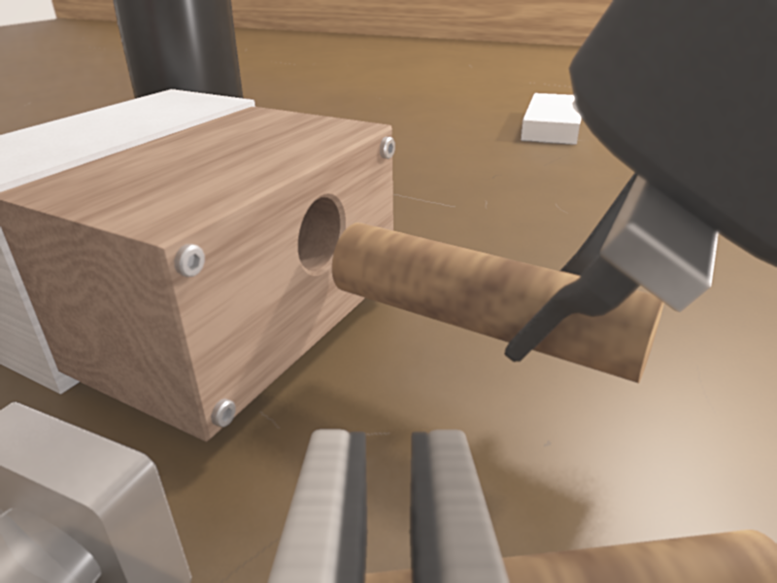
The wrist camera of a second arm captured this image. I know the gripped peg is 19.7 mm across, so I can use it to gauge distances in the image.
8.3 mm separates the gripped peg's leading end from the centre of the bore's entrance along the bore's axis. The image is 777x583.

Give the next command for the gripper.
Shift the gripped peg 4 mm up in the image and 4 mm toward the camera. Then slide it straight in.
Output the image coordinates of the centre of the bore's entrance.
(323, 235)
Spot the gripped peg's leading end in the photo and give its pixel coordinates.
(352, 257)
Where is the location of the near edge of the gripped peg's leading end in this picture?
(333, 252)
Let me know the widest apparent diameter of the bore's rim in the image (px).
75 px
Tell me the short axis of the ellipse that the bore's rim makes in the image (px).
41 px
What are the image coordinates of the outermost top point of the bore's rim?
(332, 198)
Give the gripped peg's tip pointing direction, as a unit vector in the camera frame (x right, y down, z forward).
[-0.85, -0.26, 0.45]
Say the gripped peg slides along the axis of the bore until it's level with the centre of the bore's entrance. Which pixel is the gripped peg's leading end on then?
(327, 250)
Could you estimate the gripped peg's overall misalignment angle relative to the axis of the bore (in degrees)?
2°
